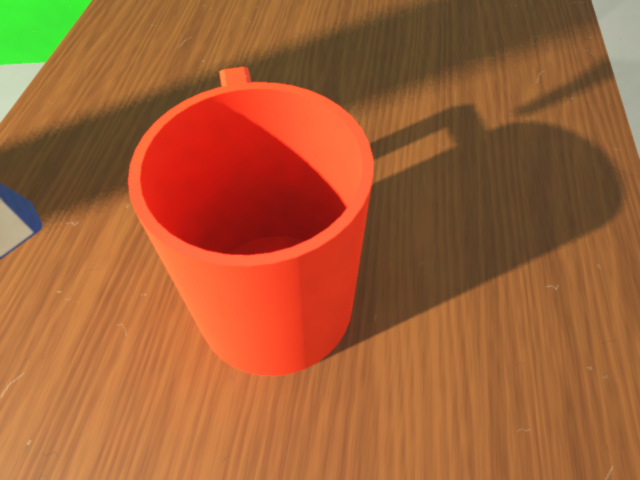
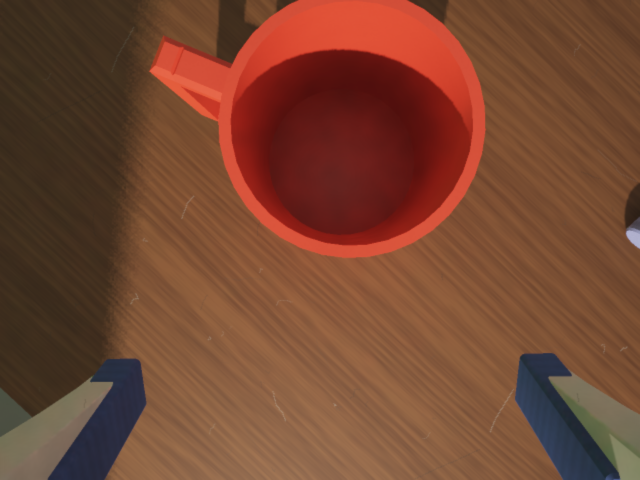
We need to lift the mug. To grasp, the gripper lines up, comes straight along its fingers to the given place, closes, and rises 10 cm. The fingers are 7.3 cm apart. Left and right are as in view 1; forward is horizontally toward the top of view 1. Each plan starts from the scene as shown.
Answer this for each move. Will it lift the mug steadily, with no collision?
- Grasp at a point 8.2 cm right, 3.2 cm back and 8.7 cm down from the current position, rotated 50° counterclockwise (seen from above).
No.
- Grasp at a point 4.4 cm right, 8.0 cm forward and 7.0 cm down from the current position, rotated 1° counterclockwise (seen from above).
Yes.
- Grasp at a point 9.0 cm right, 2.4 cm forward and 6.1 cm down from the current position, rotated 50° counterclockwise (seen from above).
Yes.
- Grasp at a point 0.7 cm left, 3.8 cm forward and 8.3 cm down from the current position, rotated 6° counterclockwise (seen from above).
No.
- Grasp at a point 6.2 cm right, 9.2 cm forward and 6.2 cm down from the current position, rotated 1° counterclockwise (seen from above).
No.
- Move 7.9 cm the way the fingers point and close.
No.
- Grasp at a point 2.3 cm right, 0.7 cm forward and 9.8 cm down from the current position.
No.
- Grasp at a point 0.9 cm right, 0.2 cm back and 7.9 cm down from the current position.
No.
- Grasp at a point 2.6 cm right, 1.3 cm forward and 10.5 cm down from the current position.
No.
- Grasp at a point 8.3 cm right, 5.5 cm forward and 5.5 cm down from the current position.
No.
